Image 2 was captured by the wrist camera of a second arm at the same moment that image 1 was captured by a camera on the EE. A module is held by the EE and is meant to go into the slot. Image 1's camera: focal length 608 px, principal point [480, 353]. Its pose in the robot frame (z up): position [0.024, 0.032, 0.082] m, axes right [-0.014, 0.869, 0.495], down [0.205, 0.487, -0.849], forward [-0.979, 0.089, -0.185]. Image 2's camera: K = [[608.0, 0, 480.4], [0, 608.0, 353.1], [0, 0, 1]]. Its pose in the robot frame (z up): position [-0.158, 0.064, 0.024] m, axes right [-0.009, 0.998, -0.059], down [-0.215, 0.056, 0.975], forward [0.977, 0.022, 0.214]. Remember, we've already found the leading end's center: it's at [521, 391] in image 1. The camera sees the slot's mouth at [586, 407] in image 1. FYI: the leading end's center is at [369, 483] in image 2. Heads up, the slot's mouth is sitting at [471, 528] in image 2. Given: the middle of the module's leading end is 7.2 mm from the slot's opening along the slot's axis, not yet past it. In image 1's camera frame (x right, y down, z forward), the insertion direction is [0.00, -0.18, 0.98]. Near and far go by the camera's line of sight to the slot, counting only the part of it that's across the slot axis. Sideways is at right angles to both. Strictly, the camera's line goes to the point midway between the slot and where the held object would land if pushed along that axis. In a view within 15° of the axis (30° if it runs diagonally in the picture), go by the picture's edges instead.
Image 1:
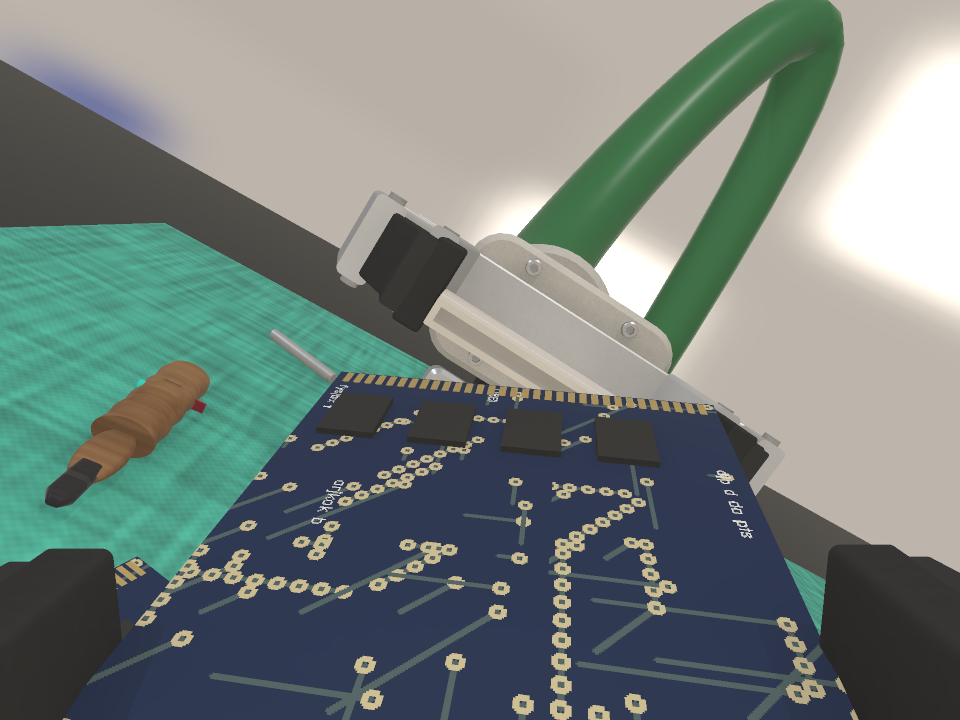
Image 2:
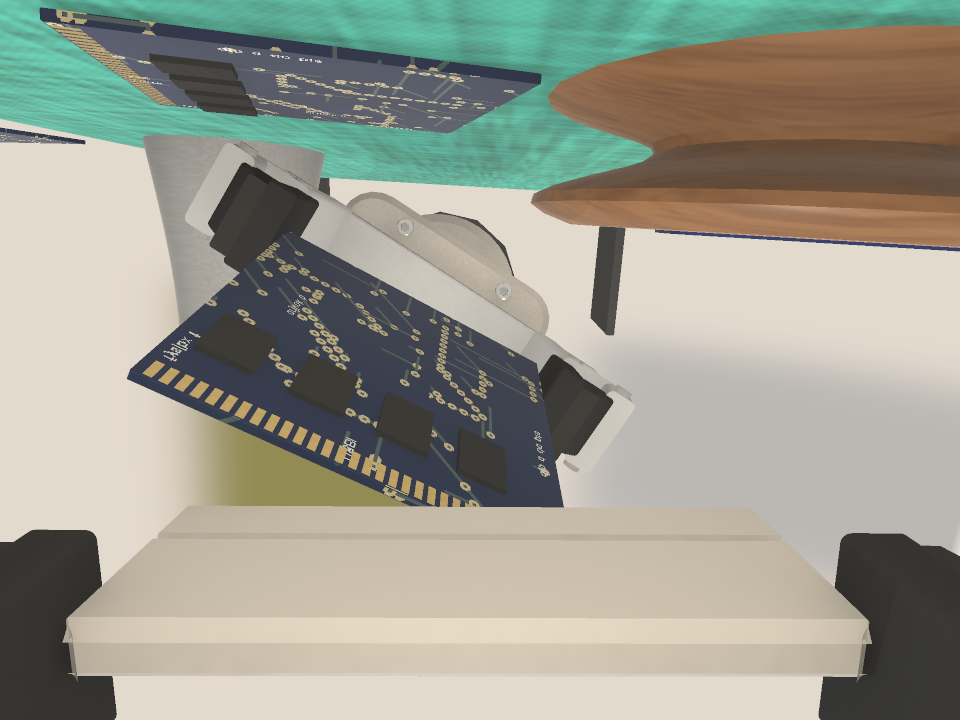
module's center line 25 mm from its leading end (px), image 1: [508, 470]
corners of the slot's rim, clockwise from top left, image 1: [441, 307], [733, 490], [724, 502], [432, 320]
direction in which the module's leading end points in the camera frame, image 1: [0.13, -0.39, 0.91]
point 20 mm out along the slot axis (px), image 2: [472, 469]
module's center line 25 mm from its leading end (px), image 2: [393, 393]
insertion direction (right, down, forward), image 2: [0.01, 0.18, -0.98]
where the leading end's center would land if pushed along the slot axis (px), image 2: [360, 506]
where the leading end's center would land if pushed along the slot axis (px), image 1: [518, 382]
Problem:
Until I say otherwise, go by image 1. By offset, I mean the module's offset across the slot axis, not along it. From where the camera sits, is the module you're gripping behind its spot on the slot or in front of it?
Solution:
In front
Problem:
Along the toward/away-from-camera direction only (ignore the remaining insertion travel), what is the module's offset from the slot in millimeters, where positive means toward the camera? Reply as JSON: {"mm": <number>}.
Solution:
{"mm": 10.3}
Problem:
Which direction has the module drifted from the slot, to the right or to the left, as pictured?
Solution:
It has drifted to the left.
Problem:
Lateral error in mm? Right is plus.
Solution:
-9.6 mm
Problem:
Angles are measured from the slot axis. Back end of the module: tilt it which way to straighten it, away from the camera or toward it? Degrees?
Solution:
Toward the camera, 8°
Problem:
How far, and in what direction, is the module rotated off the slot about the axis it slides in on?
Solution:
30 degrees counterclockwise
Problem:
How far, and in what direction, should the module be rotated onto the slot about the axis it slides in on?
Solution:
30 degrees clockwise
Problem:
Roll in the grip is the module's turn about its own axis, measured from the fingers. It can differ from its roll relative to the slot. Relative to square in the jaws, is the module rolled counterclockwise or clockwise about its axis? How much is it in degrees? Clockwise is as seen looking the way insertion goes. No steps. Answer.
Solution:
2 deg clockwise
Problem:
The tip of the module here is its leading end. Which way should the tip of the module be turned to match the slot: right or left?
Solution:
Left
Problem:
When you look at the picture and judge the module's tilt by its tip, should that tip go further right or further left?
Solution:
The tip should go further left.
